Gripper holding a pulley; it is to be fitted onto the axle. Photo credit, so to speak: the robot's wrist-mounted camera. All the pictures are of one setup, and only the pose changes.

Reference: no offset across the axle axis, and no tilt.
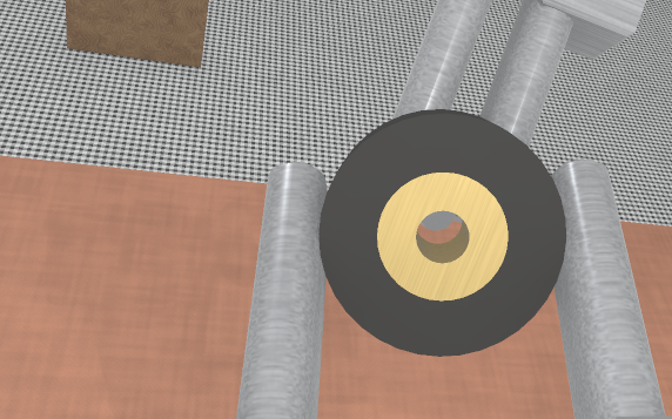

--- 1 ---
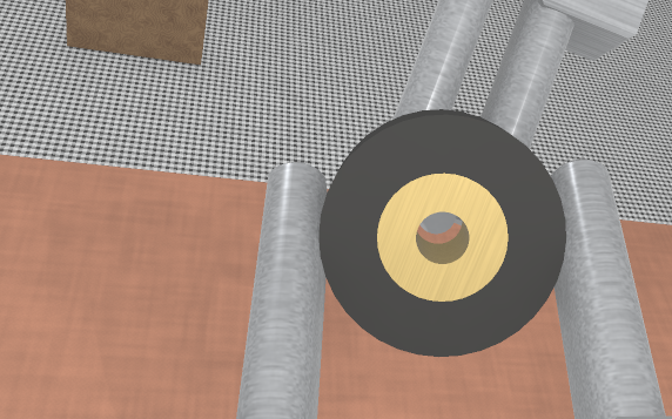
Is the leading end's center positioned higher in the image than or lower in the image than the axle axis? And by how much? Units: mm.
Higher, 0.4 mm
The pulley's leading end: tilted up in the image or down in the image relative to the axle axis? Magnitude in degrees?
0°

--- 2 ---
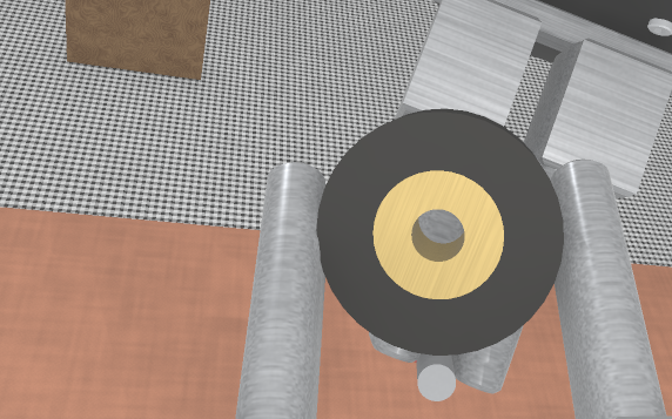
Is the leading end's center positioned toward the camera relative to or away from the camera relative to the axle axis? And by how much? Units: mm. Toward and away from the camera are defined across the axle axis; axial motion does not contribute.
Toward, 31.2 mm
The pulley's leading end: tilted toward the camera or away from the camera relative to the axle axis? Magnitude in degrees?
Away, 2°

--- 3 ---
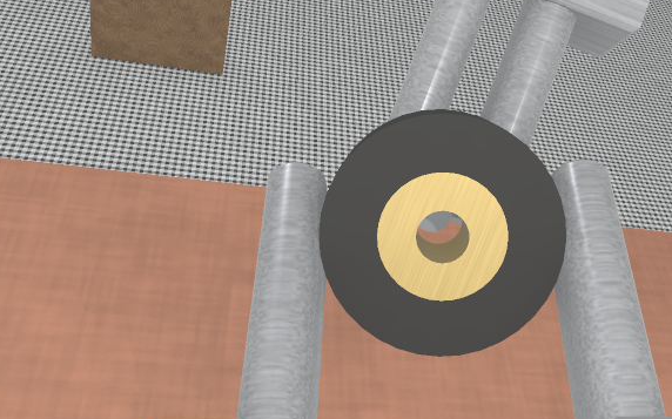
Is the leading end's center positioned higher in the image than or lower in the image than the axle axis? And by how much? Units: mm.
Lower, 0.8 mm
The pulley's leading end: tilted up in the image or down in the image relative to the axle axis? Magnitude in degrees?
Up, 1°

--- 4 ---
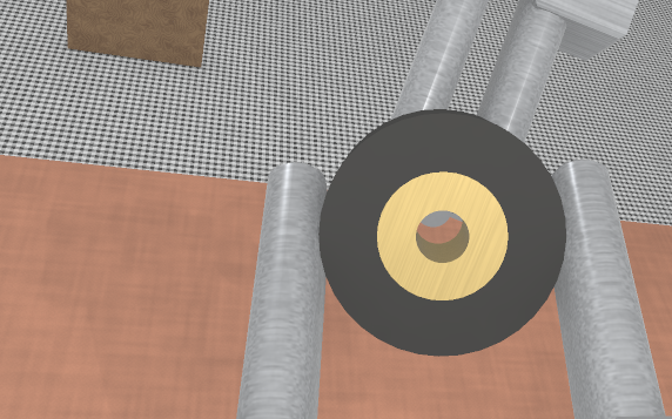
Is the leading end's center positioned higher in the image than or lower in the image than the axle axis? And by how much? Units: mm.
Higher, 0.3 mm
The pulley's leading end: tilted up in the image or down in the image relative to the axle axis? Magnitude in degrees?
0°

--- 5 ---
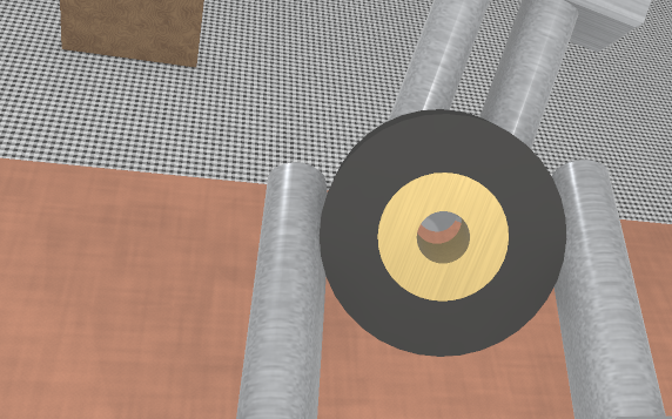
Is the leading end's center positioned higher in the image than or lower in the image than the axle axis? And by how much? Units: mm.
Lower, 1.3 mm
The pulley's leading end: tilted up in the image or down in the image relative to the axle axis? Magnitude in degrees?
0°

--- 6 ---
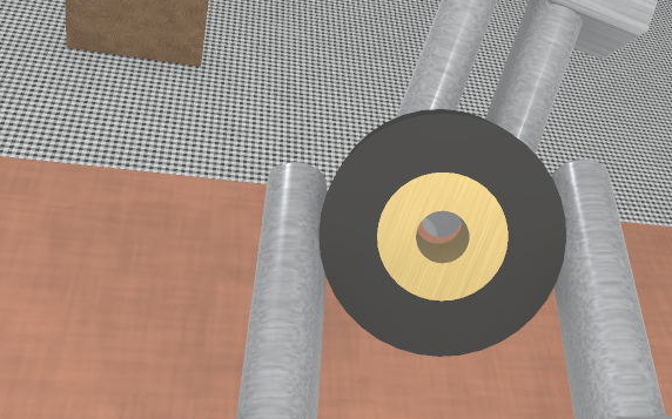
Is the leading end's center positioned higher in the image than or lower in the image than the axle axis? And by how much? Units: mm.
0.0 mm
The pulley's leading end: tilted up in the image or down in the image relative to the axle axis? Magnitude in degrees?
0°

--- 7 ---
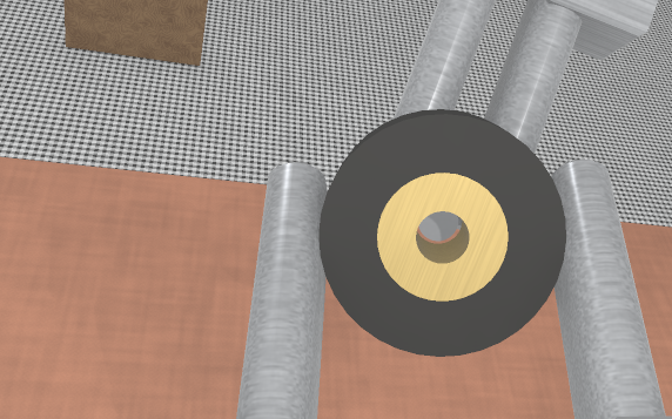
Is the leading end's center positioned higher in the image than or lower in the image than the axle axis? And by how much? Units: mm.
Higher, 0.2 mm
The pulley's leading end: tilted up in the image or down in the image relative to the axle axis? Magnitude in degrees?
0°
